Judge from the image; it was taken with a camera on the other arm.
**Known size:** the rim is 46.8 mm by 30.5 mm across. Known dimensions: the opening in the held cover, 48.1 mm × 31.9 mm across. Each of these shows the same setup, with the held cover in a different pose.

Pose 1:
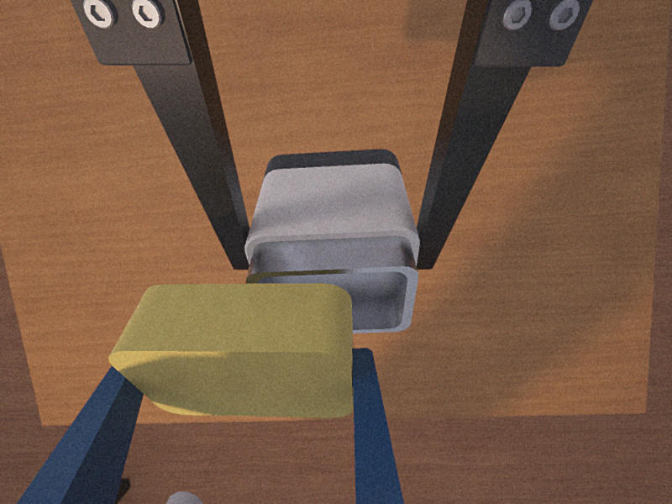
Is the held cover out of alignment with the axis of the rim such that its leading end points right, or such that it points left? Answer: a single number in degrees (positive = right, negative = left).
2
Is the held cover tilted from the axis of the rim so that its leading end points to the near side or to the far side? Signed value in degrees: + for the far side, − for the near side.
-1
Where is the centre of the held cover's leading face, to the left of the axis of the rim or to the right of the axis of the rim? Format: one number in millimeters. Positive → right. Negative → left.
-21
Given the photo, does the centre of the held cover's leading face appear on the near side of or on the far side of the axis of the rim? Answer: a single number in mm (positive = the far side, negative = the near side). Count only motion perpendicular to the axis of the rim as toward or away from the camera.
0
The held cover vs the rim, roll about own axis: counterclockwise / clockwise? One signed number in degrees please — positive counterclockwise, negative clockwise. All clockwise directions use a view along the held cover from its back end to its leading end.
0
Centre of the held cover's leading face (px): [257, 324]
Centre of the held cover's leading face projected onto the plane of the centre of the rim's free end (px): [262, 298]

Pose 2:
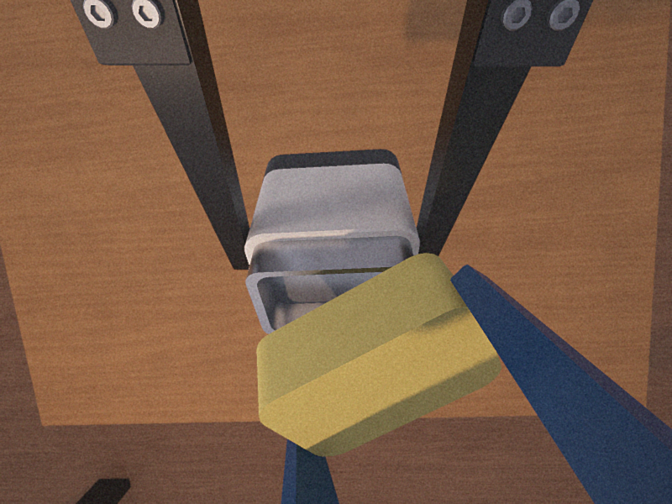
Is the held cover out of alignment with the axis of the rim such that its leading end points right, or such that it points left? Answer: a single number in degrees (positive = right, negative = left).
-12
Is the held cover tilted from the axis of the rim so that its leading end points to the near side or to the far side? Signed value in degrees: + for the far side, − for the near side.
7
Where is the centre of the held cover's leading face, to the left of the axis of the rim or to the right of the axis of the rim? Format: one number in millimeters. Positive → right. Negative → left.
9
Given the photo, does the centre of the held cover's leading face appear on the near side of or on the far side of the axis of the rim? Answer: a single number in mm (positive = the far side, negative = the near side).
-2
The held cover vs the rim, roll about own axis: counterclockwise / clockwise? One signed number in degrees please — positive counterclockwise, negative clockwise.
24
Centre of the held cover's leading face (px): [366, 333]
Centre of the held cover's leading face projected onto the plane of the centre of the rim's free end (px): [363, 299]

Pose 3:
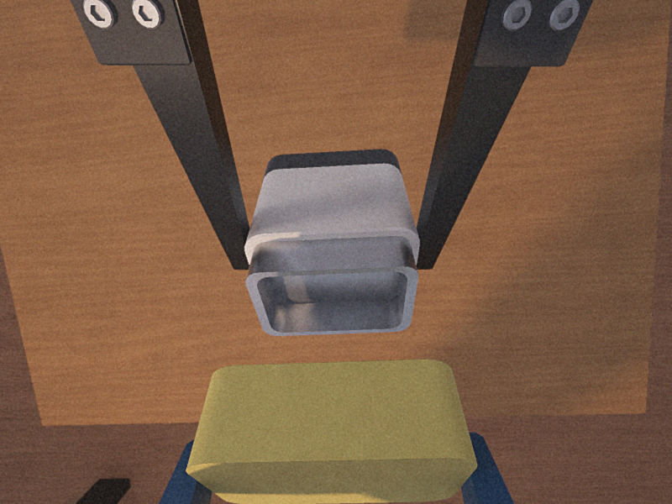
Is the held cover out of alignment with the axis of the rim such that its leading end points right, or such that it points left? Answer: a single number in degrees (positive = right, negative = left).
0
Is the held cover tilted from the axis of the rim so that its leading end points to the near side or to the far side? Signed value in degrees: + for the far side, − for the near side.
0
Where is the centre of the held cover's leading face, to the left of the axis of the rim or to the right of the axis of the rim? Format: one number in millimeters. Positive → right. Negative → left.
0
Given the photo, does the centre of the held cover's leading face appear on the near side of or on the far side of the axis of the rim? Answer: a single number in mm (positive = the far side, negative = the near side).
0
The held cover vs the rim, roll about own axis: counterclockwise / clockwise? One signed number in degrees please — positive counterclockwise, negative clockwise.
0
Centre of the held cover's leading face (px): [333, 397]
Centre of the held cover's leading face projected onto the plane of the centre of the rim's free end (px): [333, 305]

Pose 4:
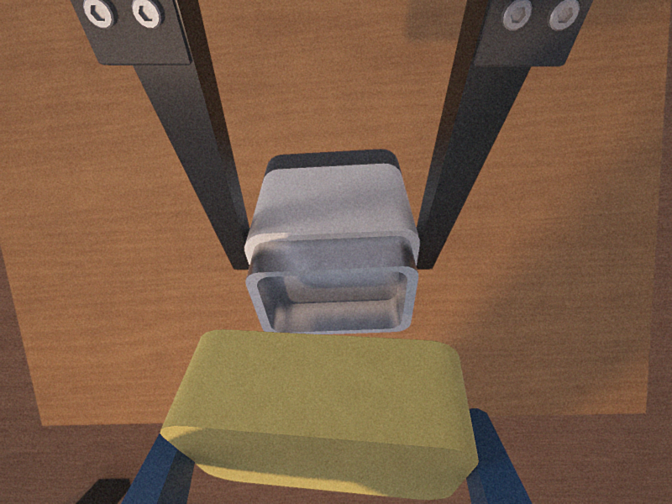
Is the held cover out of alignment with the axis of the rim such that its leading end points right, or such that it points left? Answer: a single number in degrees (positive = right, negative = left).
6
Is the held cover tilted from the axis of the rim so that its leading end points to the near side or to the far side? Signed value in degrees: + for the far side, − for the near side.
0
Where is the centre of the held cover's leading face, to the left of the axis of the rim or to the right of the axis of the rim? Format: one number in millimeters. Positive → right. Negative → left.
-1
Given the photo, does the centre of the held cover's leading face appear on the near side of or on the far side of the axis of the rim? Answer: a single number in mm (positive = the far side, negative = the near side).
-9
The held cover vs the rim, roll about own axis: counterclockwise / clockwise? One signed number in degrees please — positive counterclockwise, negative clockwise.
0
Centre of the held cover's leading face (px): [328, 377]
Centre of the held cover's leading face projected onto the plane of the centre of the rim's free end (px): [329, 285]
